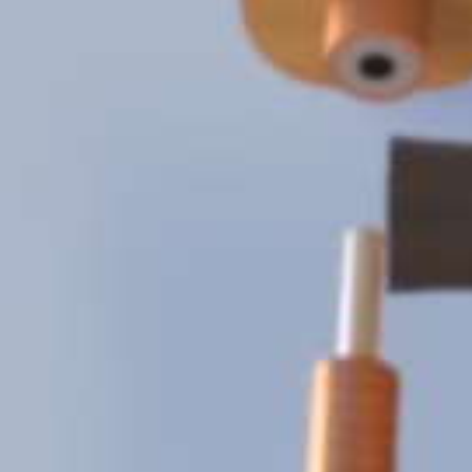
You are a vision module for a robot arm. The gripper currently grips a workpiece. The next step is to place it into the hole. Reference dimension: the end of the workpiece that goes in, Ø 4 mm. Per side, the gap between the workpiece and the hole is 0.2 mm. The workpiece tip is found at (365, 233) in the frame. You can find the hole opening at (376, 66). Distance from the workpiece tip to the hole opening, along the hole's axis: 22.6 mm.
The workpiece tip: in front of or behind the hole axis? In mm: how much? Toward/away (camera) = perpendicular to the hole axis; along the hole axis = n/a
0.0 mm
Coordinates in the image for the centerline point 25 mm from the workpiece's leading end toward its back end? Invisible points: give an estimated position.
(353, 437)
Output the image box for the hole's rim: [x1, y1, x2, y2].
[357, 52, 396, 80]
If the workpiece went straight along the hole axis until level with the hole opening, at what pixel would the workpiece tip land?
(375, 66)
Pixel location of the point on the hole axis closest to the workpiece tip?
(367, 233)
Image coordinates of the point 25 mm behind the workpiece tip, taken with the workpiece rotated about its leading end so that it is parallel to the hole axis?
(354, 437)
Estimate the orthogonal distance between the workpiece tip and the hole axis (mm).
0.2 mm
